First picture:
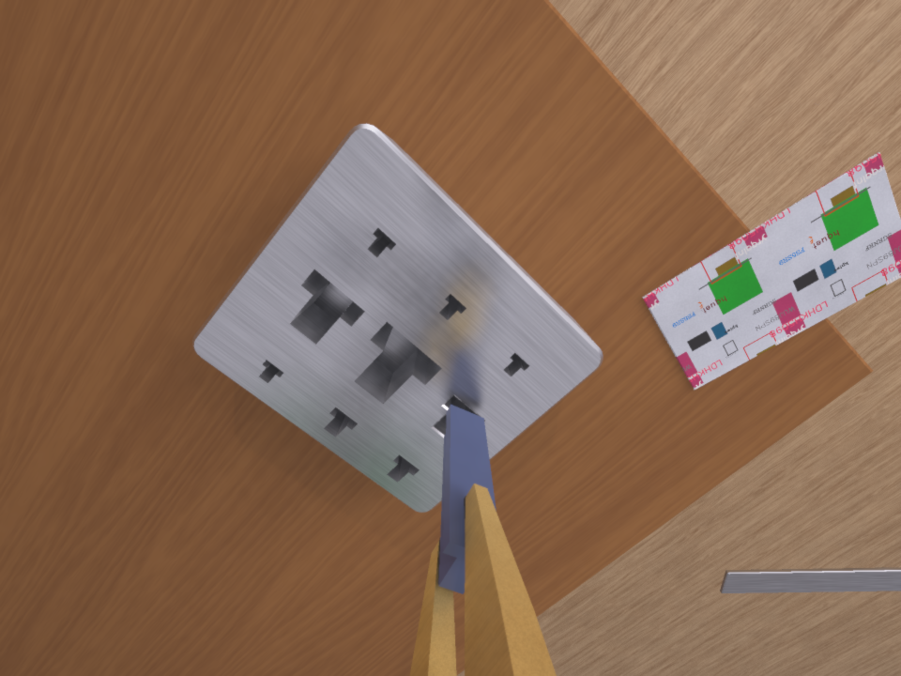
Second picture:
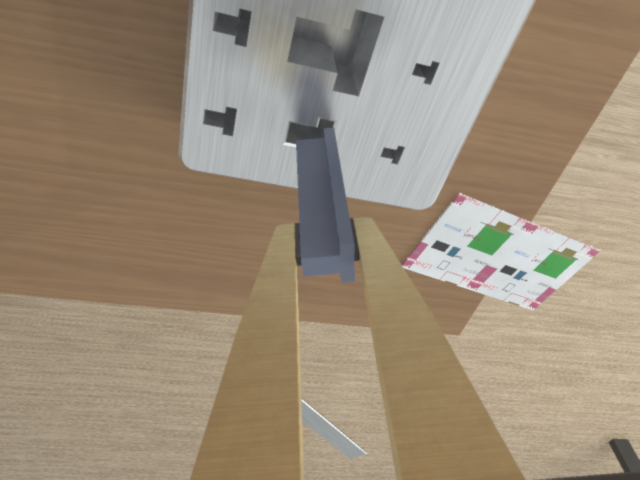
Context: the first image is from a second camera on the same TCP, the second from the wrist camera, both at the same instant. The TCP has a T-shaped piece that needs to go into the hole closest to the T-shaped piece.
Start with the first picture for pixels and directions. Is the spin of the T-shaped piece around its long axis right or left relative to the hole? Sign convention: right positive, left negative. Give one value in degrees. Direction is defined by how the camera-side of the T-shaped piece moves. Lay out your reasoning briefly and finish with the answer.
Across its tip, its midline runs from (442, 418) to (475, 432)
Matched to the hole, that would run from (446, 414) to (472, 436)
So it's rolled about 18° left
So: -18
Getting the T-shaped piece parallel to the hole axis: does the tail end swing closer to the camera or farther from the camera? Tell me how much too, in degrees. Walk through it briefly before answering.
If it were straight, the T-shaped piece would be seen about 33° from end-on
It's seen about 33° from end-on
Its tail end leans 33 - 33 = 0°
So: 0°
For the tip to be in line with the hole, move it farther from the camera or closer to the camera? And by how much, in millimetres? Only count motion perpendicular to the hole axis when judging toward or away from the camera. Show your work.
The first picture: tip at (459, 425), hole at (454, 421)
The second picture: tip at (315, 146), hole at (308, 137)
Let g be the gap along the axis, d the offset away from the first picture's camera, and s the offset to the right in the first picture
s ≈ 2.2 mm
In the first picture it looks 1.9 mm out along the axis: 0.54 g + 0.84 d - 0.01 s = 1.9
In the second picture it looks 2.7 mm across the axis (right is positive): -0.9 d + 0.45 s = 2.7
Solving: g = 6.5 mm, d = -1.9 mm
So: farther, 1.9 mm
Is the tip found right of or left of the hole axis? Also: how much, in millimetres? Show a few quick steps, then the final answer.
Tip at (459, 425), hole at (454, 421)
Gap along the axis ≈ 6.8 mm
Pushed straight in, it lands at (459, 417)
Its miss has a component of 4.5 px right
Scale that way ≈ 2.11 px/mm
Offset = 4.5 / 2.11 = 2.1 mm
So: right, 2.1 mm
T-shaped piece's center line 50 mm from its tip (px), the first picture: (461, 506)
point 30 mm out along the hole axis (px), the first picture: (455, 461)
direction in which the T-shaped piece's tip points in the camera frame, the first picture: [0.01, -0.36, 0.93]
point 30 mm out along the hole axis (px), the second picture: (311, 174)
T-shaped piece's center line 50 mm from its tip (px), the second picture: (323, 217)
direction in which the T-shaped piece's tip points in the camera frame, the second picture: [-0.05, -0.65, 0.75]
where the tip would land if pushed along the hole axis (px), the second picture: (315, 139)
